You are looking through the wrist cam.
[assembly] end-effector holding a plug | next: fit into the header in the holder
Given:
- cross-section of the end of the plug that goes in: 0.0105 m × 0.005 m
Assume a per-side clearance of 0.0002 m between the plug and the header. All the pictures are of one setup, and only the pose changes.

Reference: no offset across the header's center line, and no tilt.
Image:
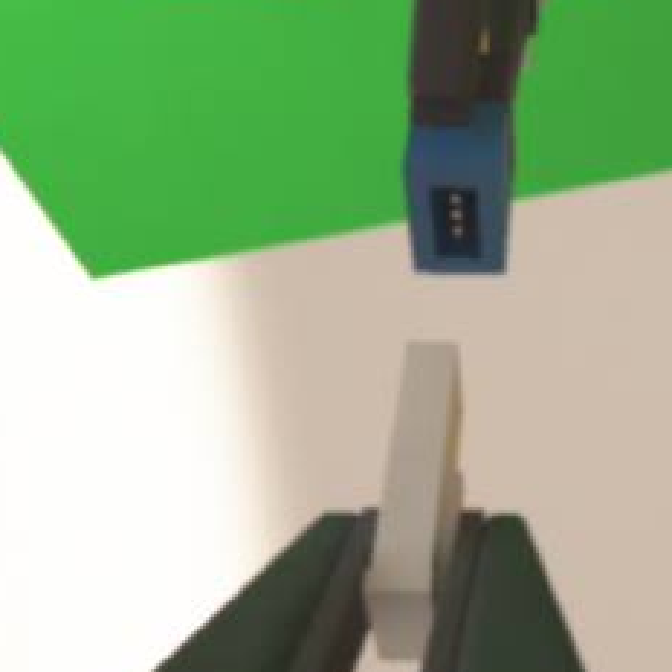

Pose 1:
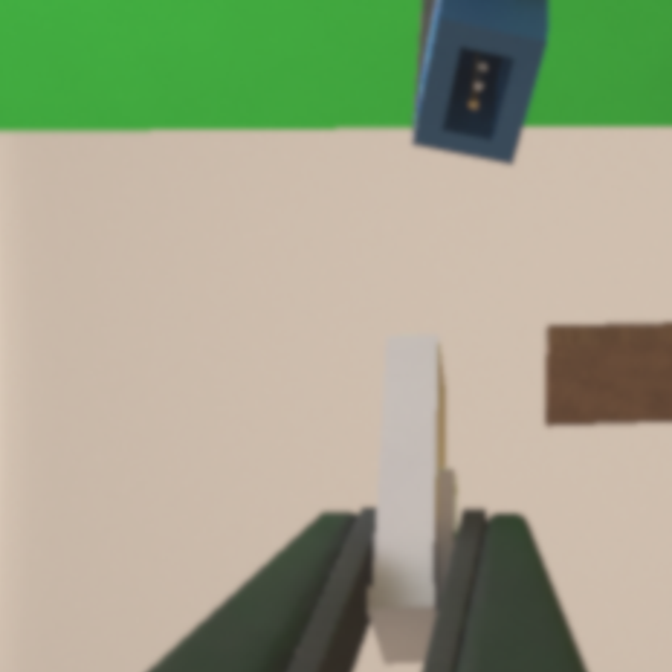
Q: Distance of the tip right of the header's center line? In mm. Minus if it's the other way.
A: -3

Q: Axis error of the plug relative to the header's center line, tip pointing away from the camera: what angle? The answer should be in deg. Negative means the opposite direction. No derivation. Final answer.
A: -5

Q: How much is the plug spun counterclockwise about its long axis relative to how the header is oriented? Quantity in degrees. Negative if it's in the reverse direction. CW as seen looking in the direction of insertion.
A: 14

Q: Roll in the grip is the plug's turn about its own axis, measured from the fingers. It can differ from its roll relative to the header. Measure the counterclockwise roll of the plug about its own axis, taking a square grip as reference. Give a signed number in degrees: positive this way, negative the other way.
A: 0

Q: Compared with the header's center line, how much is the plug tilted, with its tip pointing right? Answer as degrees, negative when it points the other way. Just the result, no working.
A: -4

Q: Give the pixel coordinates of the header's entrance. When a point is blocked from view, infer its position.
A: (477, 95)

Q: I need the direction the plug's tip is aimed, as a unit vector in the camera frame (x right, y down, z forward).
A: [-0.07, -0.79, 0.61]

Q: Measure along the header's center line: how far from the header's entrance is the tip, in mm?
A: 22 mm

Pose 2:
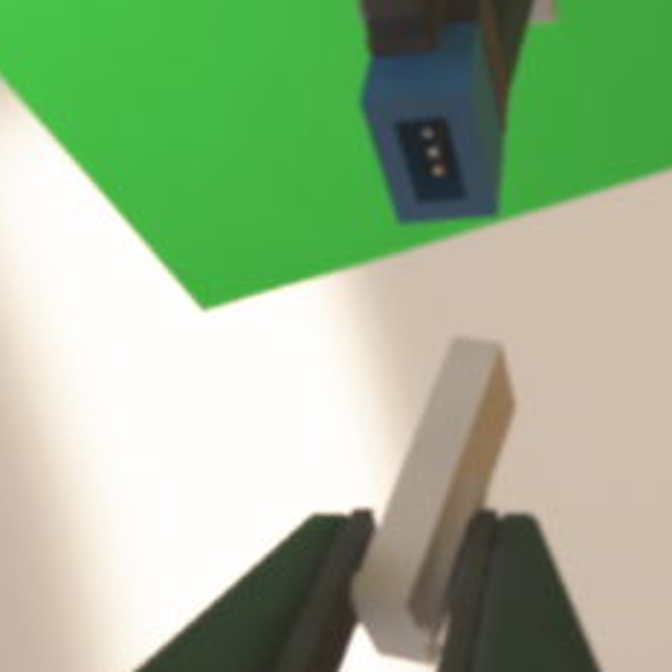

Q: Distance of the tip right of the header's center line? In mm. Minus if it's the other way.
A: 8

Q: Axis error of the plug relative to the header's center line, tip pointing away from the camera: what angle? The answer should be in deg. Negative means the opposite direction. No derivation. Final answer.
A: -7

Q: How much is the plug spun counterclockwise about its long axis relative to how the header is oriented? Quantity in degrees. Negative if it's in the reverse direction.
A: -2

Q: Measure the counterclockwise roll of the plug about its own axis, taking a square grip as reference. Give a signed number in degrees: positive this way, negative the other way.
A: 6

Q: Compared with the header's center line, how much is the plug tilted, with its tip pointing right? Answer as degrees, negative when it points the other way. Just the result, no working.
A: 12

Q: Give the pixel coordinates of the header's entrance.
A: (431, 161)

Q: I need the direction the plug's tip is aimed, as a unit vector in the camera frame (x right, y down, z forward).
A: [0.22, -0.75, 0.62]

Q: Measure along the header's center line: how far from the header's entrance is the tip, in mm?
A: 18 mm

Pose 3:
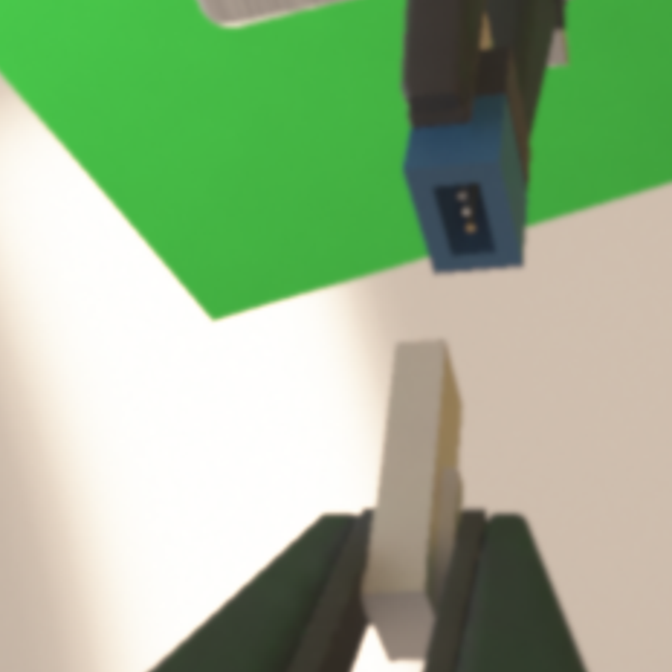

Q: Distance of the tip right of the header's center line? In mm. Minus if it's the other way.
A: -2

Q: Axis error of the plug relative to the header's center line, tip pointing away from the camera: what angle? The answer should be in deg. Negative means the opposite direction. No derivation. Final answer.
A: 0

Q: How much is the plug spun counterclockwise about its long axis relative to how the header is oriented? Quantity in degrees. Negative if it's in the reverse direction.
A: -2

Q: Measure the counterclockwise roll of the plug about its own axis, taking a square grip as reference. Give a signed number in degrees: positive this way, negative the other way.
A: 6

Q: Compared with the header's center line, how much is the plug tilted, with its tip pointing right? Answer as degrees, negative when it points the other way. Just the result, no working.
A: -2

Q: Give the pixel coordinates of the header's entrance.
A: (465, 220)

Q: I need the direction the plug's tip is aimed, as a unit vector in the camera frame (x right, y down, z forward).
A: [-0.03, -0.73, 0.69]

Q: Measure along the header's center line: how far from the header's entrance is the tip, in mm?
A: 24 mm

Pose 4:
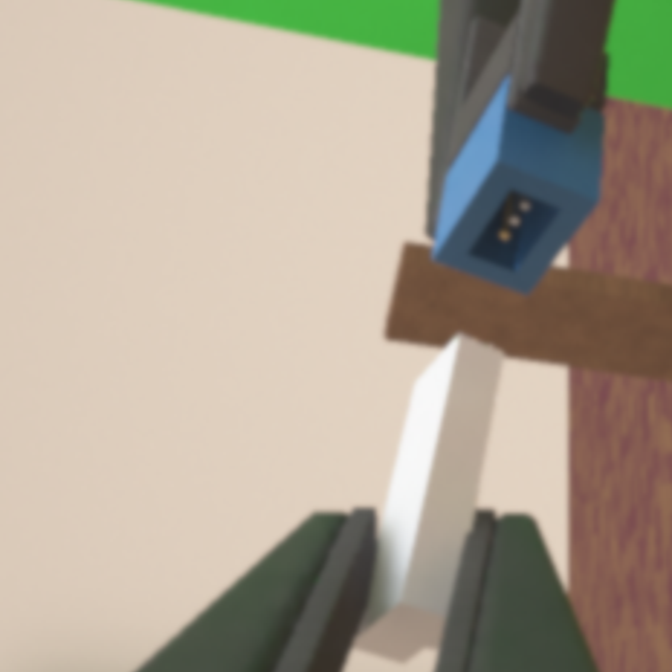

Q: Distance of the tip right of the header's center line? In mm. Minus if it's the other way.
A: -3

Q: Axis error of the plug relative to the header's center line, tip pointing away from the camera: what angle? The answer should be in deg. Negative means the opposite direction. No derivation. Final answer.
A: -1

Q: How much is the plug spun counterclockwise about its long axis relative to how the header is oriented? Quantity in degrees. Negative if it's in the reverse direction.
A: -3

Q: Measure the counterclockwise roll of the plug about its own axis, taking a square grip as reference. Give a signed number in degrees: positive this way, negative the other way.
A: -29

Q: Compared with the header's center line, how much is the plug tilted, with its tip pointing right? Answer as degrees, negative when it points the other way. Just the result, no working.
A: 3

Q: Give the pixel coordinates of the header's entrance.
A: (513, 232)

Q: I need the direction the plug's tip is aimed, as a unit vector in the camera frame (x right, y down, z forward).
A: [0.09, -0.77, 0.63]

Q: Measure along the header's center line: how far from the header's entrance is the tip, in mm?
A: 10 mm

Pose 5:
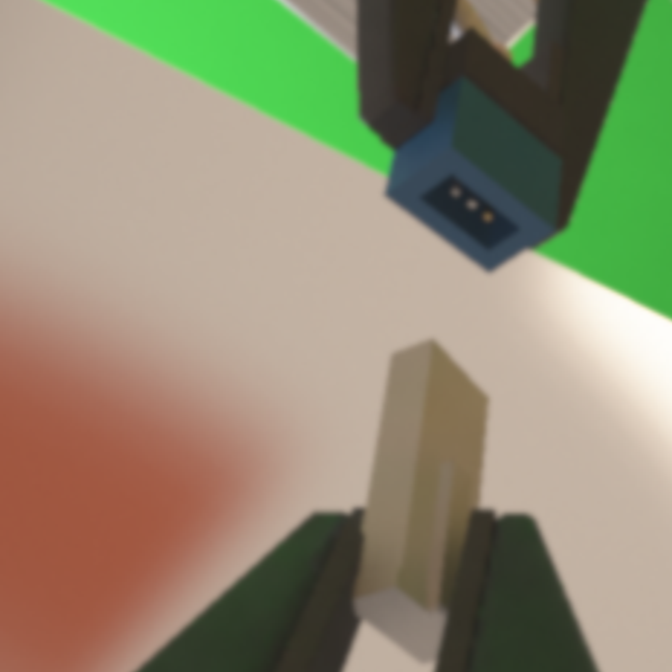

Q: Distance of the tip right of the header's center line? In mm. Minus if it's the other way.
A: -1

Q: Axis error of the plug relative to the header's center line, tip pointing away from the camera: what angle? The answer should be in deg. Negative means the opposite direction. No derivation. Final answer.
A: 2

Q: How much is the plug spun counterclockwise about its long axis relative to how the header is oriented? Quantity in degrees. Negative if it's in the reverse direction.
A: -14

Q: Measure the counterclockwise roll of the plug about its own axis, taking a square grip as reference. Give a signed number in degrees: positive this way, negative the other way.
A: 29

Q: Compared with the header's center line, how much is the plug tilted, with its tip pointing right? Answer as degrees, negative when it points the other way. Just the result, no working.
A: -1

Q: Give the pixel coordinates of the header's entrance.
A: (470, 213)

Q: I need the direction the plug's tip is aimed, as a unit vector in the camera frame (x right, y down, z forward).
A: [-0.01, -0.72, 0.70]

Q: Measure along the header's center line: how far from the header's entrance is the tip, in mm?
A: 22 mm

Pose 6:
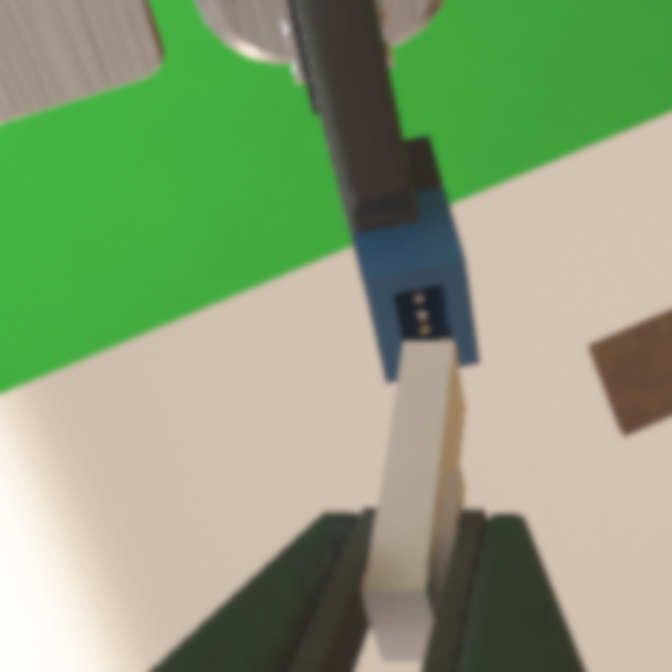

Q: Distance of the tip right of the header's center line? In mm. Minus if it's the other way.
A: 0

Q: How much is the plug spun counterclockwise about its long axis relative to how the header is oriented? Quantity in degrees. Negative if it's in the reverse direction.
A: 1

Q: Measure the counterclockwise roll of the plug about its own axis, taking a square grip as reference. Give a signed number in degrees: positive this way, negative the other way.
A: 3

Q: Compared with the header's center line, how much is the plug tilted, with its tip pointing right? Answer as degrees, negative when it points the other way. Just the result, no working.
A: 16

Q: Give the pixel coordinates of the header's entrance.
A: (424, 324)

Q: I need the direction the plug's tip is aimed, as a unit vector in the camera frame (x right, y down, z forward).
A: [-0.01, -0.72, 0.70]

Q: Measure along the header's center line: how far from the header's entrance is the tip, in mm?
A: 10 mm

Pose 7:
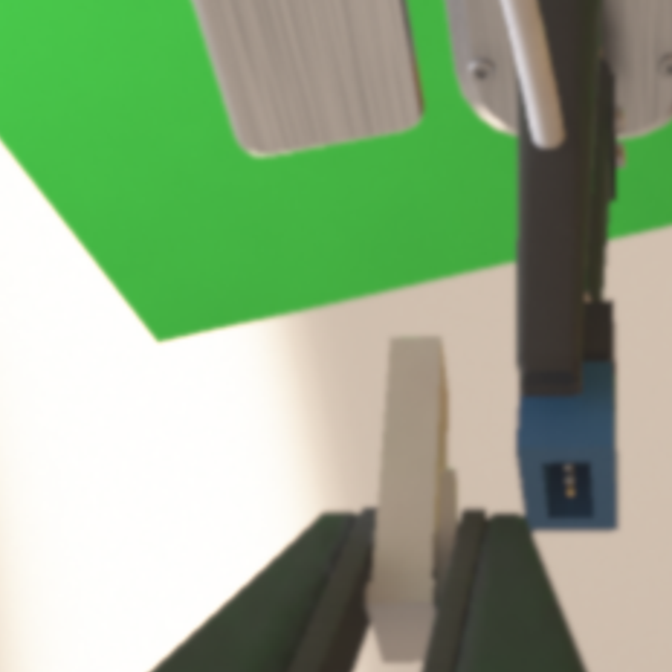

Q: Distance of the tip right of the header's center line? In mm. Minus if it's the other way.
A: -17

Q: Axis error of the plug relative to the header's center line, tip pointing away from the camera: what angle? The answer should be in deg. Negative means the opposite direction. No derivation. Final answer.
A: -4

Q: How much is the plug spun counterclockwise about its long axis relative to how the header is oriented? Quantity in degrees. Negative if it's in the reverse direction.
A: -3

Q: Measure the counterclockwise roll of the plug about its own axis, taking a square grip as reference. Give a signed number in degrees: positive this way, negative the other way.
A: 0

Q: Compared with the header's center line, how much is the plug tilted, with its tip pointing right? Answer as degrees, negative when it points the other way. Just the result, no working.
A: -4

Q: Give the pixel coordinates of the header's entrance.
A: (568, 491)

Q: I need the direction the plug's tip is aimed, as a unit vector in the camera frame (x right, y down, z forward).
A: [-0.06, -0.77, 0.63]

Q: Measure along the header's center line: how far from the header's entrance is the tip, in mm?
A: 1 mm
